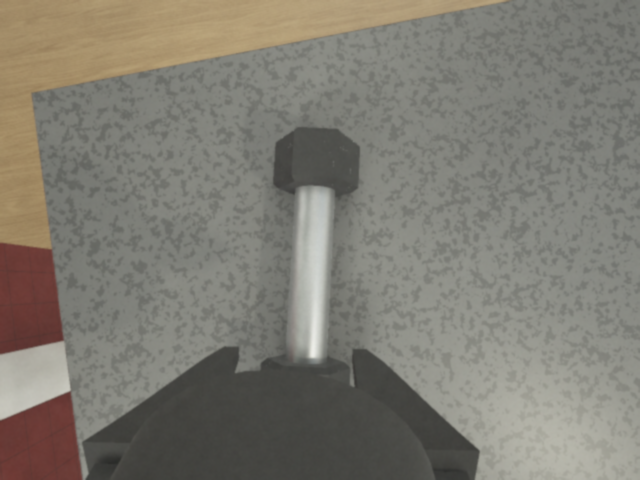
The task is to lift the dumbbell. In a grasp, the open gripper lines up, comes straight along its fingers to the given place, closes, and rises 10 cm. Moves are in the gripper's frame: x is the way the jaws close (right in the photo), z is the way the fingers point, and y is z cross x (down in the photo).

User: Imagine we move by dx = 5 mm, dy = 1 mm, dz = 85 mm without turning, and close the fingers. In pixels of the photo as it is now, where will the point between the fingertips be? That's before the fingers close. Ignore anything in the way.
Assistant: (313, 274)

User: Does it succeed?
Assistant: Yes.
